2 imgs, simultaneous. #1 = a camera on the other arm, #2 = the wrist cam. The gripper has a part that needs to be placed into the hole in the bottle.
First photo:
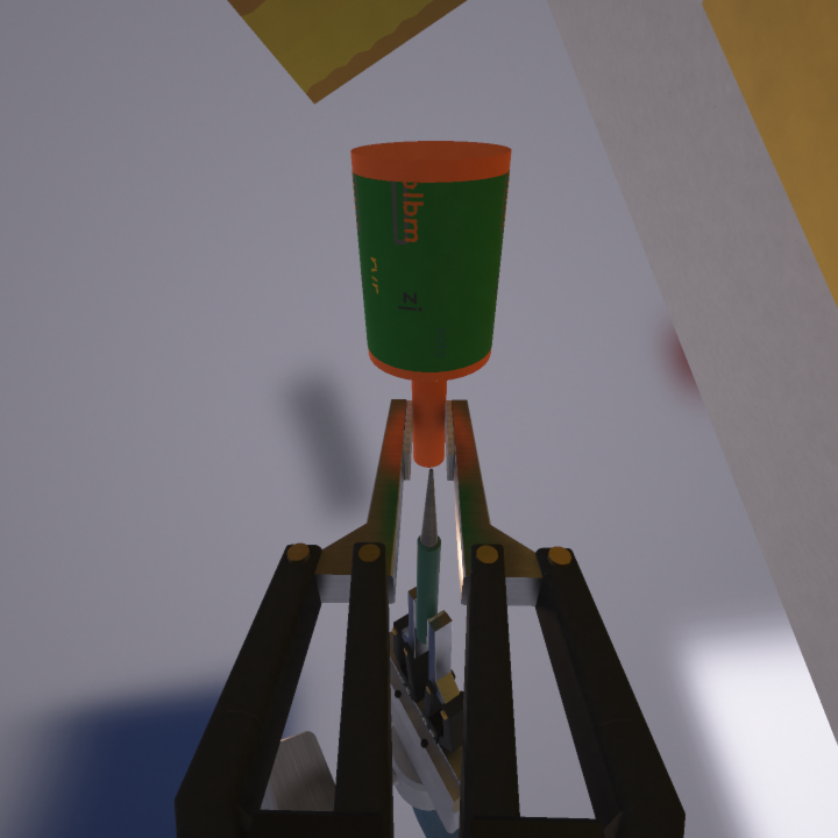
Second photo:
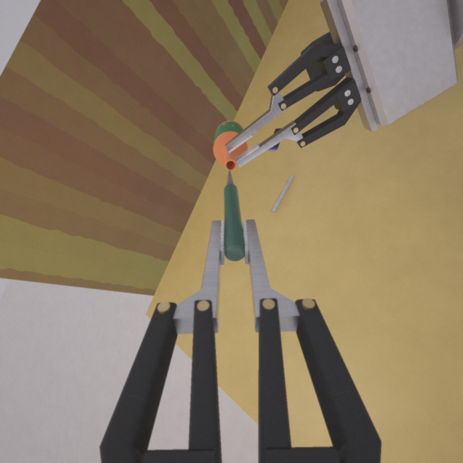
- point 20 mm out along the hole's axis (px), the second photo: (230, 173)
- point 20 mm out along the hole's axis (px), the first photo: (428, 494)

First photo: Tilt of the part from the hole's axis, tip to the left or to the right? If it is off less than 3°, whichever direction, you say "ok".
ok

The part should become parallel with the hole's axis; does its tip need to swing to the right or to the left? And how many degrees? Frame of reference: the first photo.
left, 1°
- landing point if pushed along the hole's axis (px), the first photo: (431, 453)
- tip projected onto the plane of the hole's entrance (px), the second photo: (229, 167)

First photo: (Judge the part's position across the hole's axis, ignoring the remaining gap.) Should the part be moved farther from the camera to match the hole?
No

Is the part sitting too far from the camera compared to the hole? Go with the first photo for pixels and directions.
Yes
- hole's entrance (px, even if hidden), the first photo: (428, 457)
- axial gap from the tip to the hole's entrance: 8.4 mm
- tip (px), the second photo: (229, 170)
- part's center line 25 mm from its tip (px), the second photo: (230, 181)
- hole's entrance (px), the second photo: (230, 165)

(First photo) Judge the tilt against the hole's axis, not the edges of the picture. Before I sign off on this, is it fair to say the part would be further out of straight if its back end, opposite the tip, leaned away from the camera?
No
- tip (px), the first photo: (431, 469)
